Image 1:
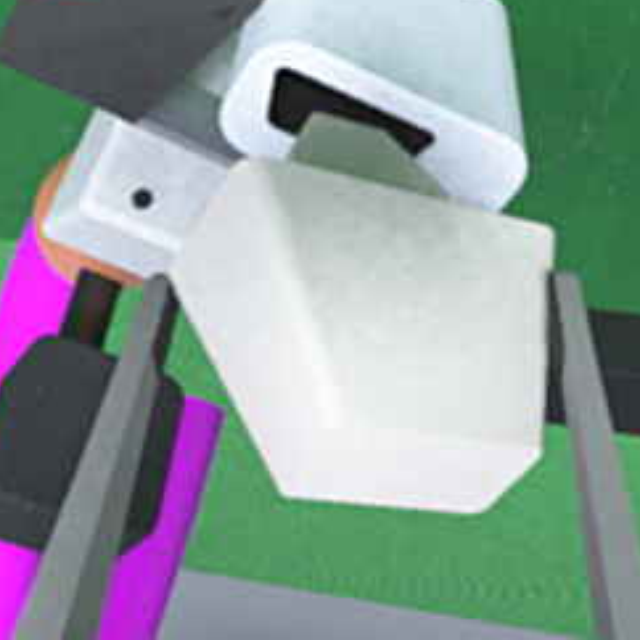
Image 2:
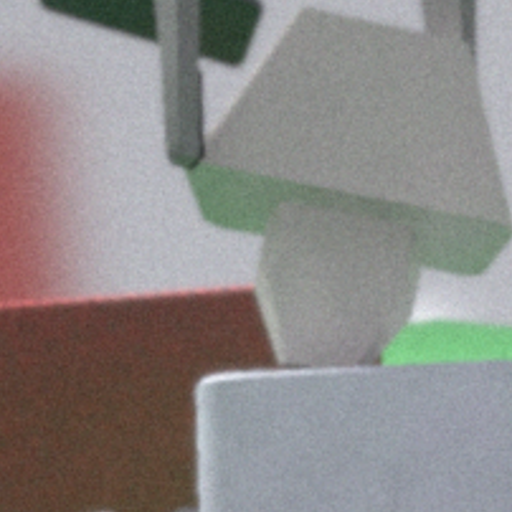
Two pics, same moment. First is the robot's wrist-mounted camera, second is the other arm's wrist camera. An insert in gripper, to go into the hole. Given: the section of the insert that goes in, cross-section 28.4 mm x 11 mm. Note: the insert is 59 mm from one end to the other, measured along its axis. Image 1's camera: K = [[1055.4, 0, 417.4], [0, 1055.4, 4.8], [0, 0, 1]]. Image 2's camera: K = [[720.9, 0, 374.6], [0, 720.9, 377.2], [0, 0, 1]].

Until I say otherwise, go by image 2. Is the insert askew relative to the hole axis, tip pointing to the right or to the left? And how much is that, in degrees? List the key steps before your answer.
Tip at (319, 370)
50 mm back along its center line: (371, 98)
If it were straight, that would be at (304, 93)
The difference has a component of 66.8 px to the right
At about 5.63 px/mm, that's 66.8 / 5.63 = 11.9 mm
Its tail end leans asin(11.9 / 50) = 14° that way, so its tip points to the left
Final answer: left, 14°
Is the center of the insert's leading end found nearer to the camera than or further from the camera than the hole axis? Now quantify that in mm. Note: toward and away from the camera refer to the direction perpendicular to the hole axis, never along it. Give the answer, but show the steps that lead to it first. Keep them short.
Image 2: tip at (319, 370), hole at (320, 382)
Image 1: tip at (343, 133), hole at (344, 125)
Let g be the gap along the axis, d the offset away from image 2's camera, and s the offset to the right in image 2
s ≈ 0.0 mm
In image 2 it looks 2.0 mm out along the axis: 0.99 g - 0.15 d = 2.0
In image 1 it looks 1.2 mm out along the axis: 0.61 g - 0.72 d + 0.33 s = 1.2
Solving: g = 2.0 mm, d = 0.1 mm
Final answer: further, 0.1 mm
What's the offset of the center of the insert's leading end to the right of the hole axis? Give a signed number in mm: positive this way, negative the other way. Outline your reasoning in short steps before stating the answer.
Tip at (319, 370), hole at (320, 382)
Gap along the axis ≈ 2.0 mm
Pushed straight in, it lands at (320, 382)
Its miss has a component of 0.1 px to the right
Scale that way ≈ 6.05 px/mm
Offset = 0.1 / 6.05 = 0.0 mm
Final answer: 0.0
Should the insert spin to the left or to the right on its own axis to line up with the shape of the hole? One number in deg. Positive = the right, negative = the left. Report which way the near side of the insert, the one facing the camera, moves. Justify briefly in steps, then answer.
Across its tip, its midline runs from (279, 363) to (359, 378)
Matched to the hole, that would run from (279, 363) to (359, 378)
So it's rolled about 0°
Final answer: 0
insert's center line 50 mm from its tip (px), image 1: (400, 404)
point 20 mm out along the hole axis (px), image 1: (336, 207)
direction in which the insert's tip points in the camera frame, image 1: [-0.20, -0.61, 0.77]
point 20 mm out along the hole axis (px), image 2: (314, 266)
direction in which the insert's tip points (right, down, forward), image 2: [-0.17, 0.97, -0.17]
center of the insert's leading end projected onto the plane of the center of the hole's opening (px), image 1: (344, 125)
